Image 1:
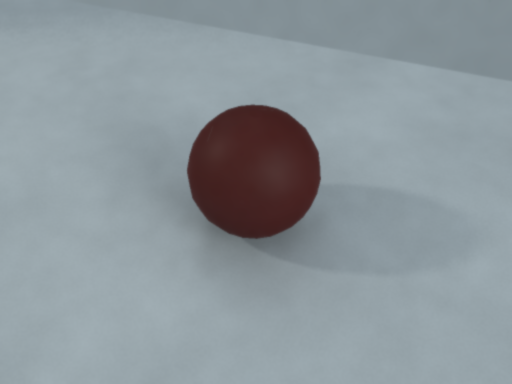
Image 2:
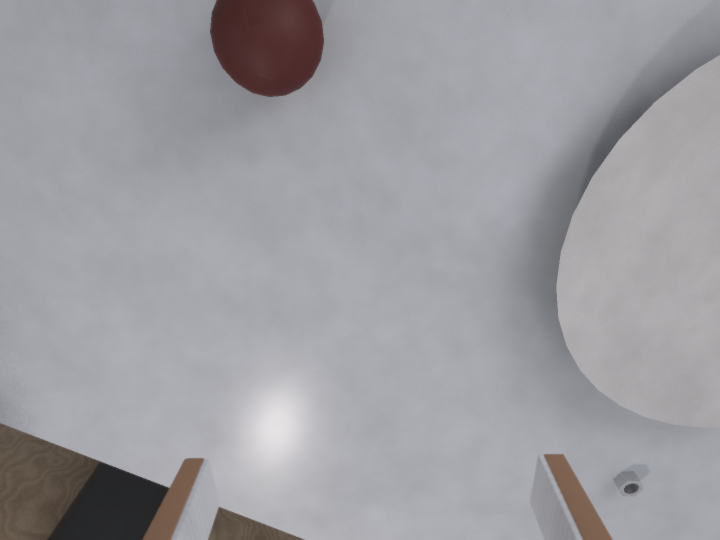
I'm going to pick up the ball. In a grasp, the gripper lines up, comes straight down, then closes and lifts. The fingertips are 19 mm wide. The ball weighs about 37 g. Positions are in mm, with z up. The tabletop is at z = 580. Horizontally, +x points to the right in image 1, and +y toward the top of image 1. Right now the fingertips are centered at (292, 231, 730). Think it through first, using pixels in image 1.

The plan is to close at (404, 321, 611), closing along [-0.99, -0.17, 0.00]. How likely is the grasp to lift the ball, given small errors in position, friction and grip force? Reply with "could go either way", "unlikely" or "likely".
Open fingertips: (121, 127) and (356, 111)
Their height above the table: 31 mm
Way in: clear.
The fingers overlap it by 11 mm from their tips.
They only catch its edge, so the first finger pushes it aside.
Answer: unlikely
